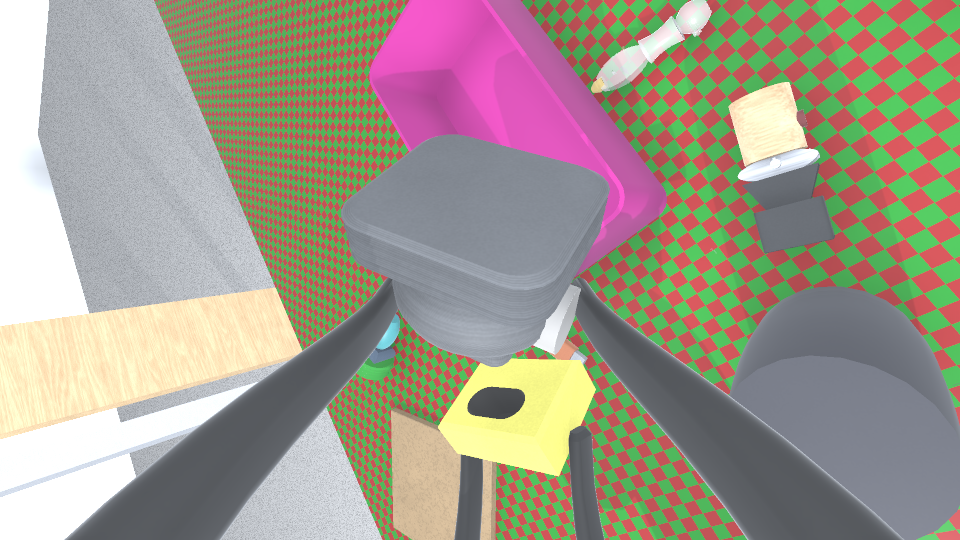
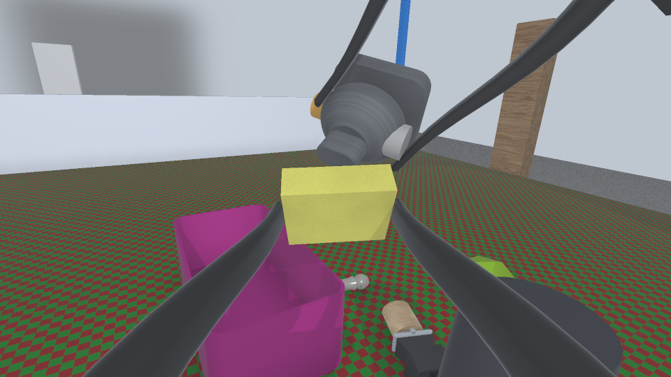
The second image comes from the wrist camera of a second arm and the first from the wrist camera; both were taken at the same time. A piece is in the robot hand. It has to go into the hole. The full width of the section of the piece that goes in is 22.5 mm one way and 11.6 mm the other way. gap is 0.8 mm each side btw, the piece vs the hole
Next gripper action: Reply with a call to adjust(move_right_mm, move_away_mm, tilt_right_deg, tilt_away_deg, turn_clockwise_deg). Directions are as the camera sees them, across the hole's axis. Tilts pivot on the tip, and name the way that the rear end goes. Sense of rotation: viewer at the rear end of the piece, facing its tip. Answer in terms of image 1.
adjust(-6.0, -0.6, -18, 28, 0)
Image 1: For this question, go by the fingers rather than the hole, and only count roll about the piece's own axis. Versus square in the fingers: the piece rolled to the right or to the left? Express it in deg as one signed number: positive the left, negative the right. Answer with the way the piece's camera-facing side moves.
+28
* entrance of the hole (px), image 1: (495, 402)
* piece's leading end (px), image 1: (480, 346)
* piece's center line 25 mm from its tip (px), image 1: (480, 294)
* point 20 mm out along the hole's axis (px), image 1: (467, 360)
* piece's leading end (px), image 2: (335, 159)
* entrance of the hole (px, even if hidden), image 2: (331, 184)
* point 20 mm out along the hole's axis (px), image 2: (329, 153)
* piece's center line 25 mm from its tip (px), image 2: (356, 131)
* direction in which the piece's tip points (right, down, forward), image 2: [-0.48, 0.67, -0.57]
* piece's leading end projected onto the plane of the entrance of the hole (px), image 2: (338, 191)
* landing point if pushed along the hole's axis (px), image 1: (509, 391)
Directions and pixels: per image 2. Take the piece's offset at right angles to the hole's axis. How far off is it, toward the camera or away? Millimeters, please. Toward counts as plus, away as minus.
-5 mm
